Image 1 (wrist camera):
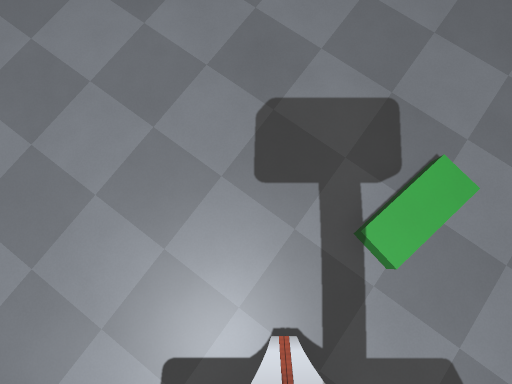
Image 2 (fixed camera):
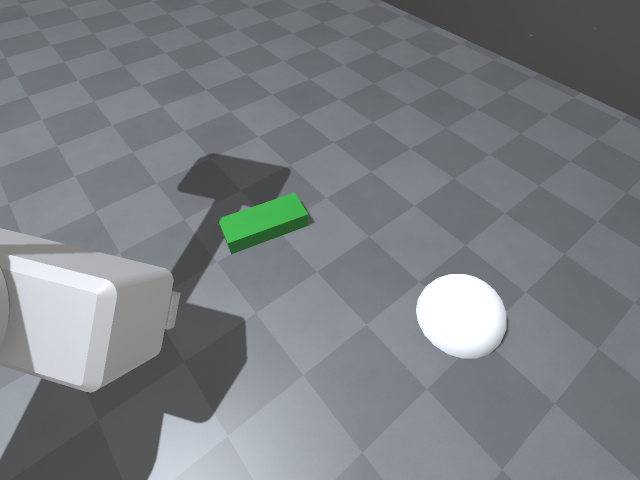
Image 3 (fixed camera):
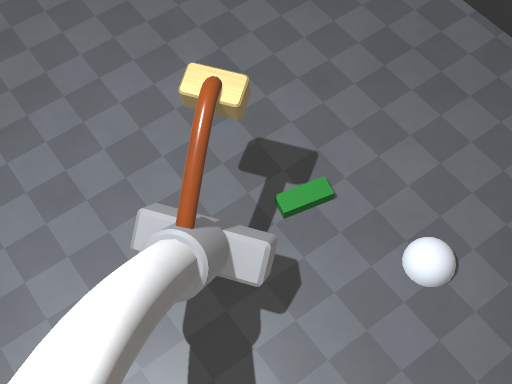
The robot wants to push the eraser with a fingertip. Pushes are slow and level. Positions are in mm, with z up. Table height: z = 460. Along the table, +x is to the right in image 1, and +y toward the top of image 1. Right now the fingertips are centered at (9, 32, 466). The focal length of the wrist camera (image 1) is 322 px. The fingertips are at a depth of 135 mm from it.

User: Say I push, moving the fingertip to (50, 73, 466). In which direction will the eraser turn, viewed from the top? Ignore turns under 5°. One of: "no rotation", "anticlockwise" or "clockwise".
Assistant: no rotation
